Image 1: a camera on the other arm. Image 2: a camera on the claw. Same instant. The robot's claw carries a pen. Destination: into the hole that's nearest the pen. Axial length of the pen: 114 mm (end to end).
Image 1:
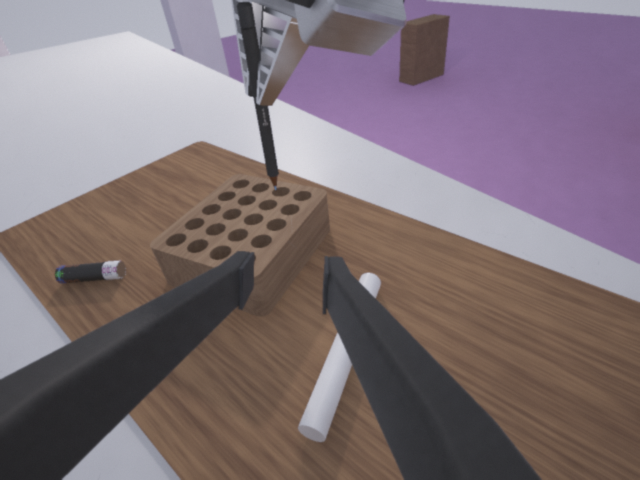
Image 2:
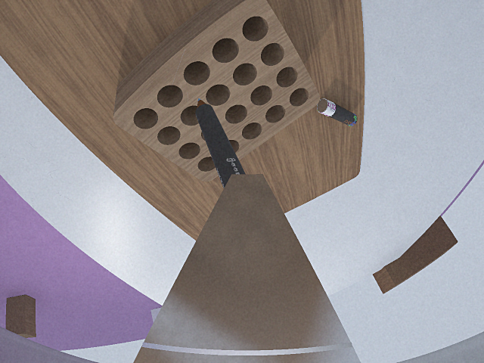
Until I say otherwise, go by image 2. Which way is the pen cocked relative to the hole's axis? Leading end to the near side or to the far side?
far side
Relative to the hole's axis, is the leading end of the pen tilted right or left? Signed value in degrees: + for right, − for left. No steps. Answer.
-1
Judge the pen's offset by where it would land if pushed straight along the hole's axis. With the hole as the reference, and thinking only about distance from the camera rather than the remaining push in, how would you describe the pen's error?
Closer to the camera than the target
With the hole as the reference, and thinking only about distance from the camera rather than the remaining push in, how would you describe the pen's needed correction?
Further from the camera
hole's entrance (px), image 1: (276, 224)
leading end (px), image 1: (275, 189)
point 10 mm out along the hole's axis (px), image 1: (274, 213)
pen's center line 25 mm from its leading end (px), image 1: (270, 158)
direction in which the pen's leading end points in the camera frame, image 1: [0.06, 0.74, 0.66]
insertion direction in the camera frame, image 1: [0.09, 0.78, 0.62]
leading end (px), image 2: (198, 99)
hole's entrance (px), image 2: (196, 73)
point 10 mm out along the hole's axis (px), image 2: (200, 81)
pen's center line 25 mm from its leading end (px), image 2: (211, 127)
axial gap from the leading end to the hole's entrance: 29.0 mm
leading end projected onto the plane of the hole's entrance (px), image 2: (189, 73)
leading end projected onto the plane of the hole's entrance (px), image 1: (282, 222)
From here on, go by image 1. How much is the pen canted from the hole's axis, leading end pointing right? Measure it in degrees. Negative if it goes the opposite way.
-1
